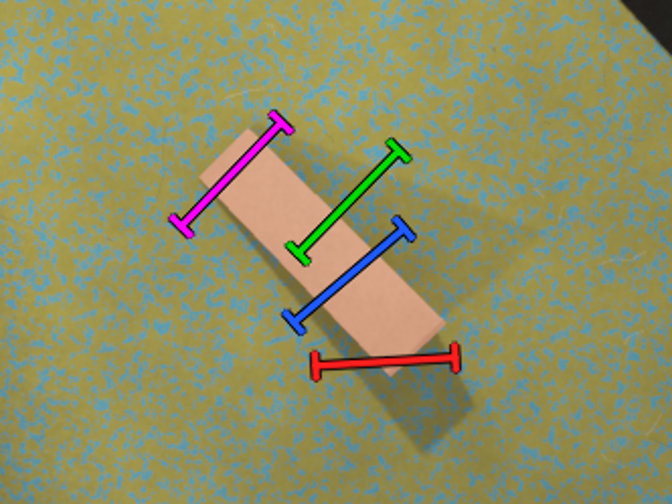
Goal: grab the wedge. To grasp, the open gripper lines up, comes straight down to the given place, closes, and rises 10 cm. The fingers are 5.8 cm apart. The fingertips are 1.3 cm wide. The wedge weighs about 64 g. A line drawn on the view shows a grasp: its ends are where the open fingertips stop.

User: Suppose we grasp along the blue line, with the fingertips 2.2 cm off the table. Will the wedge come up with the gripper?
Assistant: Yes.
